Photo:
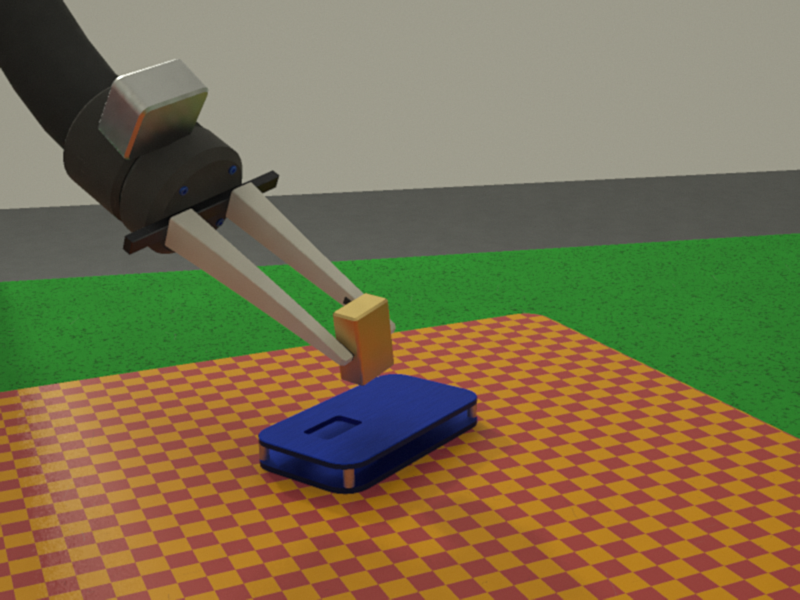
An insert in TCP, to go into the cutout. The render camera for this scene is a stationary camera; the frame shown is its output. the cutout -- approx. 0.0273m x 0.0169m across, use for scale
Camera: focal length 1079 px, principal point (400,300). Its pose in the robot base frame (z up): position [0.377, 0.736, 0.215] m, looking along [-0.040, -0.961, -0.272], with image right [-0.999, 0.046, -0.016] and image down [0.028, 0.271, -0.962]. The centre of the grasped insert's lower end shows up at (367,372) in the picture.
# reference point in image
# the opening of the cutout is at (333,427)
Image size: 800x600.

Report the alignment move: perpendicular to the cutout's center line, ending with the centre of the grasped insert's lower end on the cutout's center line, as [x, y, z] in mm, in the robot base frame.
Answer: [17.6, 16.6, 0.0]

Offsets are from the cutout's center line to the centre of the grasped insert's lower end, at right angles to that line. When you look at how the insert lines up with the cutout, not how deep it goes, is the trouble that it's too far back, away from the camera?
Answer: Yes

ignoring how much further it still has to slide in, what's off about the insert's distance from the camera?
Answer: it's too far

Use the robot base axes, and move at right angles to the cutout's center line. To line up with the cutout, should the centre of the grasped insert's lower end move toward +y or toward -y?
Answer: +y

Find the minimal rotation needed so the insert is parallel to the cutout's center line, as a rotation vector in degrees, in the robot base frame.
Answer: [9, -4, 0]

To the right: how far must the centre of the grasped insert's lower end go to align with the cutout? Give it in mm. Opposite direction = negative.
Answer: -17.7

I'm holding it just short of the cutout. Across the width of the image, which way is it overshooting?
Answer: To the right.

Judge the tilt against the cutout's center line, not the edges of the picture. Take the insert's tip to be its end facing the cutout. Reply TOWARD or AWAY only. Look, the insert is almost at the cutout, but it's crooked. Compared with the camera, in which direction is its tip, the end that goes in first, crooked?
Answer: AWAY

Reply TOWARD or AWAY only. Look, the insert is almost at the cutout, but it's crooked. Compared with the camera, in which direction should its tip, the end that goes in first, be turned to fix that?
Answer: TOWARD

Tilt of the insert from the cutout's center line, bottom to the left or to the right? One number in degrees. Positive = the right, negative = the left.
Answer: 5

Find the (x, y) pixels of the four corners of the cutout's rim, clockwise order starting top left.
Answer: (301,432), (337,414), (364,422), (328,440)

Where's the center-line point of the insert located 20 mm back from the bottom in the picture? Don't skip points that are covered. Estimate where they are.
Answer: (363,336)

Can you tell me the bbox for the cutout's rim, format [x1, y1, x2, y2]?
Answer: [301, 414, 364, 440]

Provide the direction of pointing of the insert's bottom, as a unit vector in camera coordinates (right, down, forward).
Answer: [0.09, 0.90, 0.43]

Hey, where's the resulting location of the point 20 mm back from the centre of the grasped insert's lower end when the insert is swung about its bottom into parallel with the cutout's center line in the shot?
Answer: (366,333)

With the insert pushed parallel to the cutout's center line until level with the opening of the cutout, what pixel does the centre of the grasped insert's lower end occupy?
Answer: (368,413)
